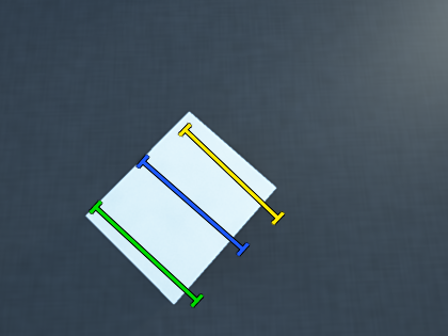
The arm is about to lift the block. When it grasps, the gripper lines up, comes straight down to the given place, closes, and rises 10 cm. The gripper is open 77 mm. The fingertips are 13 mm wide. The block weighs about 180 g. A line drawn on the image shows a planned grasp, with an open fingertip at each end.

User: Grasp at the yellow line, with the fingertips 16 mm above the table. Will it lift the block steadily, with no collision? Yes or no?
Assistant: Yes
